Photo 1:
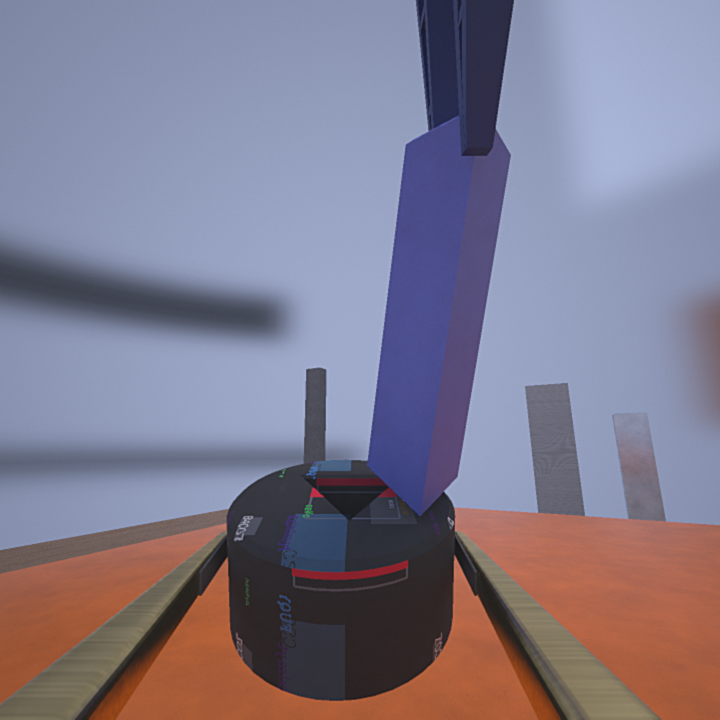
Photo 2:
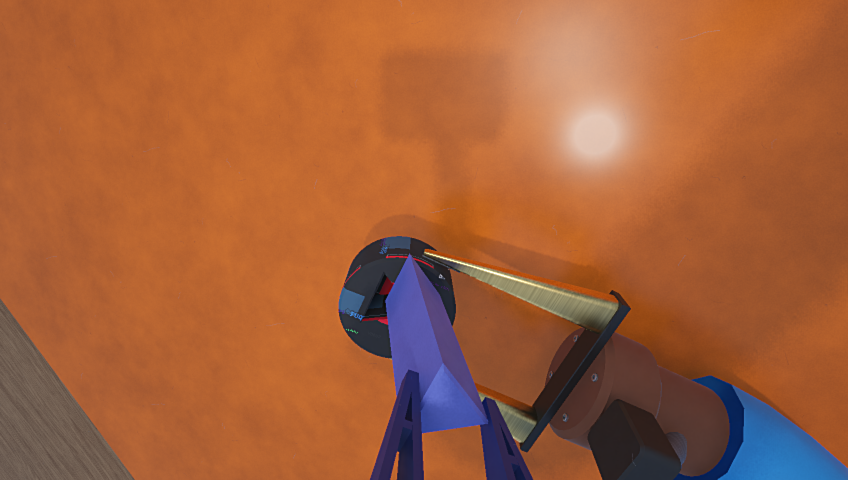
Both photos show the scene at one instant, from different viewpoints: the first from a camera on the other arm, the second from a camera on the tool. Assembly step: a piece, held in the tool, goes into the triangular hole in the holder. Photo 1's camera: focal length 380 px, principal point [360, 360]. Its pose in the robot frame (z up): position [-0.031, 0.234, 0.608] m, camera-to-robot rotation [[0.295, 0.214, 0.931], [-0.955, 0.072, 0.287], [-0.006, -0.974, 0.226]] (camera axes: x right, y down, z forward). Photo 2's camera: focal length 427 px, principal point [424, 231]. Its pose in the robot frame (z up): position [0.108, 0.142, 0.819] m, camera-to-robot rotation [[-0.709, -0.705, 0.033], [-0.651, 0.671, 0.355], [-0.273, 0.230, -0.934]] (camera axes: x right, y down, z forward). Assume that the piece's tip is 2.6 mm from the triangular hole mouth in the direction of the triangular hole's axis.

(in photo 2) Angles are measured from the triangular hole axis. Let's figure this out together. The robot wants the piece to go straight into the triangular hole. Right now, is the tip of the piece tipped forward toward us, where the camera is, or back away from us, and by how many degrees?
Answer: Back away from us, 4 degrees.

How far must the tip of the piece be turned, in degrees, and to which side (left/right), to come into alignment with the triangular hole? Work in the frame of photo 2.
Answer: 7 degrees, right

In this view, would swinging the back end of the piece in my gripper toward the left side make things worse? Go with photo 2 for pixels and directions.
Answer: No

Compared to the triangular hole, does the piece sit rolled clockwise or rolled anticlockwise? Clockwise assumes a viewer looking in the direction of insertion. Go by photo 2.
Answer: Clockwise

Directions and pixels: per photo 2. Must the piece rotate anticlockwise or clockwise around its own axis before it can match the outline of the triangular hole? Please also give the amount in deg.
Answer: 3° anticlockwise

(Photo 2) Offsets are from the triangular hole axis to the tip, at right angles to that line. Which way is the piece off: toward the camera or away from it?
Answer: Toward the camera, 17.7 mm.

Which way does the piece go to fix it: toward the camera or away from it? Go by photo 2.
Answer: Away from the camera, 17.7 mm.
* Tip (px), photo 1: [413, 487]
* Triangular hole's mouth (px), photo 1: [351, 487]
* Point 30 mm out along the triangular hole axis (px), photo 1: [350, 401]
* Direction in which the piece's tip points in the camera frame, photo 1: [-0.11, 0.98, 0.17]
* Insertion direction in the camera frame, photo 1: [0.00, 1.00, 0.09]
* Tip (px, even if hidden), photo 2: [411, 282]
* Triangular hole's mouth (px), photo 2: [388, 304]
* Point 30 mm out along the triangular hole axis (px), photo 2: [385, 333]
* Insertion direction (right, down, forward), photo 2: [-0.01, -0.36, 0.93]
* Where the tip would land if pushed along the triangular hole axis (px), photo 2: [411, 280]
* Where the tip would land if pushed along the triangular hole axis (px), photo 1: [413, 494]
